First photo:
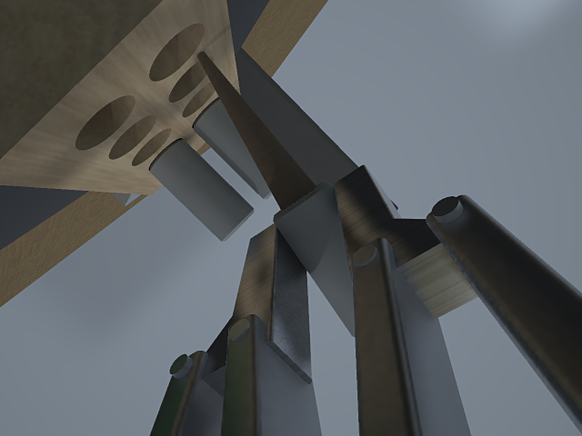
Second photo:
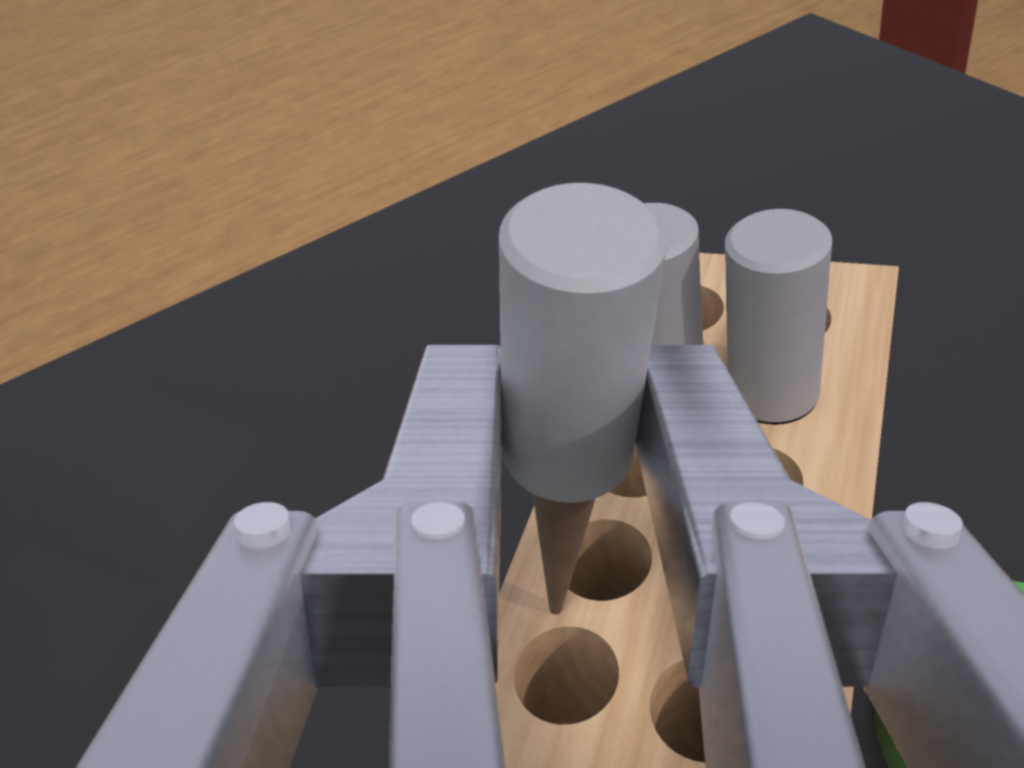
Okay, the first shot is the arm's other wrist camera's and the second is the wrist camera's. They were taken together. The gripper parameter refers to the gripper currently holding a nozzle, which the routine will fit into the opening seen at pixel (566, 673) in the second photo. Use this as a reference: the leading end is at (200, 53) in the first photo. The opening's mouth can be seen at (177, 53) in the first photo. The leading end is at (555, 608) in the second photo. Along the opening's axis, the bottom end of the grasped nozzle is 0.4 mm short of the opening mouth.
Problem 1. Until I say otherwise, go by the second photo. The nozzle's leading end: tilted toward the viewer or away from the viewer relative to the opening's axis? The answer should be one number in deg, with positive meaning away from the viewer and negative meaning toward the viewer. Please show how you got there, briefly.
Leading end at (555, 608)
50 mm back along its center line: (569, 418)
If it were straight, that would be at (500, 403)
The difference has a component of 28.1 px toward the viewer
At about 5.61 px/mm, that's 28.1 / 5.61 = 5.0 mm
Its rear end leans asin(5.0 / 50) = 6° that way, so its leading end points away from the viewer
Final answer: +6
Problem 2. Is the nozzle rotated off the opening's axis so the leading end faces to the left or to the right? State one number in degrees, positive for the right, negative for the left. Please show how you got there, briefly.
Leading end at (555, 608)
50 mm back along its center line: (569, 418)
If it were straight, that would be at (500, 403)
The difference has a component of 61.6 px to the right
At about 7.81 px/mm, that's 61.6 / 7.81 = 7.9 mm
Its rear end leans asin(7.9 / 50) = 9° that way, so its leading end points to the left
Final answer: -9
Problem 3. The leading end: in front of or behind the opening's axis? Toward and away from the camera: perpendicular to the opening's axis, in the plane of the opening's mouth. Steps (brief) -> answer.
The second photo: leading end at (555, 608), opening at (566, 673)
The first photo: leading end at (200, 53), opening at (177, 53)
Let g be the gap along the axis, d the offset away from the second photo's camera, and s the offset to the right in the second photo
s ≈ 1.1 mm
In the second photo it looks 10.4 mm out along the axis: 0.48 g + 0.88 d - 0.01 s = 10.4
In the first photo it looks 3.9 mm out along the axis: 0.95 g + 0.29 d + 0.14 s = 3.9
Solving: g = 0.4 mm, d = 11.6 mm
Final answer: behind
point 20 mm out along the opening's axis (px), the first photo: (241, 118)
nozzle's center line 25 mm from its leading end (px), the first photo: (258, 139)
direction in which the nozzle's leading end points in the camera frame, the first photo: [-0.56, -0.82, -0.07]
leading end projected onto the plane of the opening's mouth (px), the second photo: (555, 609)
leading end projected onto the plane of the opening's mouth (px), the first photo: (199, 52)
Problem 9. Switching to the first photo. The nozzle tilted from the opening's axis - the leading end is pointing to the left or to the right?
right
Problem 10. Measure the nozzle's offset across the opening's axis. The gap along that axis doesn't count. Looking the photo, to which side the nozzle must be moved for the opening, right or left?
Left
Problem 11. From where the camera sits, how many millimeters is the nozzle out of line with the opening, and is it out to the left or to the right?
3.7 mm, to the right
